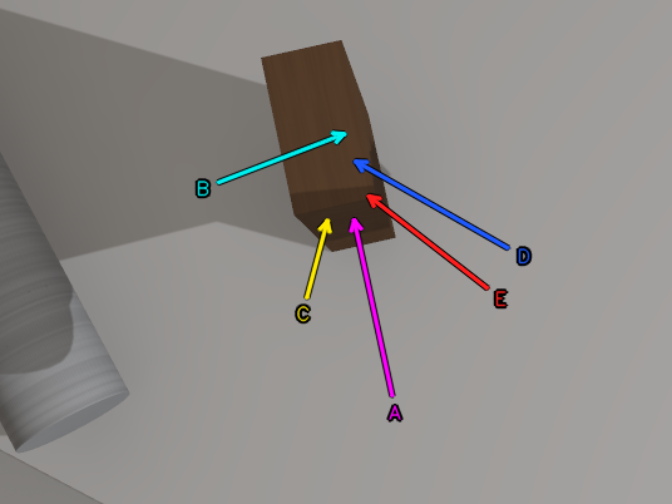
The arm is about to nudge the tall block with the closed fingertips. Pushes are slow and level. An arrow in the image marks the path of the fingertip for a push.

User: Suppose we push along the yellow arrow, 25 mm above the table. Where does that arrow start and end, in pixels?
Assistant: From (306, 297) to (327, 220)

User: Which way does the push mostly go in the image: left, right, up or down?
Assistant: up

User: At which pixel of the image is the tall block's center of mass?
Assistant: (336, 158)

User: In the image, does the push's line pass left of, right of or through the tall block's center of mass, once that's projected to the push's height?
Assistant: Through it

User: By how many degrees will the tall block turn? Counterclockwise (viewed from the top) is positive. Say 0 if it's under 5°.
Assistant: 0
